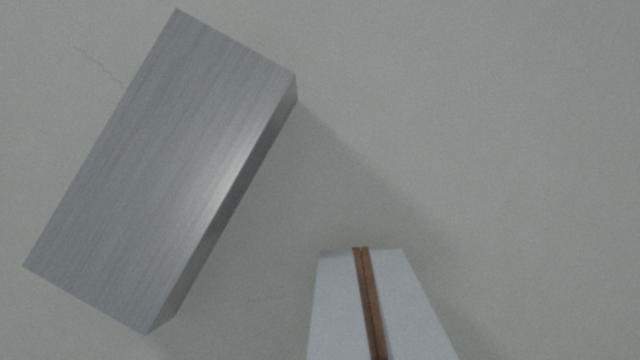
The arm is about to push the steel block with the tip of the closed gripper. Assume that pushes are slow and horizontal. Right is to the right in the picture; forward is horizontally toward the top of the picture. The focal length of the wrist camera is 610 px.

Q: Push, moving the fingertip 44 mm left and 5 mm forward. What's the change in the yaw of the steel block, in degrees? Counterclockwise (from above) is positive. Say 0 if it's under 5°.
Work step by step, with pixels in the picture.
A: The push goes from [359, 272] to [150, 248].
In the picture, it goes mostly left.
The center of mass is at [175, 174]. Projected to the push's height, it's at [182, 176].
The push's line passes below the center of mass.
Pushing left, below the center of mass, turns it clockwise.
Answer: -35
